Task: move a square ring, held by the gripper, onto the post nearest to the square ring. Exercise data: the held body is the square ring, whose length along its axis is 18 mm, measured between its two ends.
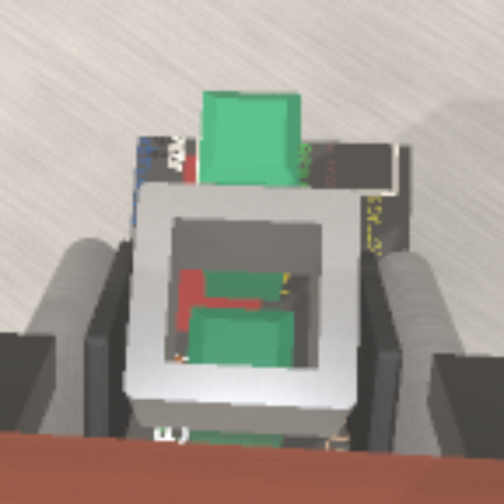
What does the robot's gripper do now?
It's lined up and straight, so push it straight on.
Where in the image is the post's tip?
[240, 355]
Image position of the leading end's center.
[242, 334]
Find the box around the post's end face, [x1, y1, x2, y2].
[201, 318, 278, 393]
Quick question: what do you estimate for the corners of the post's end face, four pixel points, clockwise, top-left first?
[205, 318], [278, 321], [275, 393], [201, 389]
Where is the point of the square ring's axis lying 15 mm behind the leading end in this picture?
[243, 299]
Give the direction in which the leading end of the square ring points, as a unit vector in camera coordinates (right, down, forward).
[0.07, 0.26, 0.96]
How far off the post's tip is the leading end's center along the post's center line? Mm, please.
Can't tell exactly from nearly end-on: probably 0 to 12 mm. A look from the side would help.
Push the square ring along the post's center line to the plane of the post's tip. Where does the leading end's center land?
[241, 353]
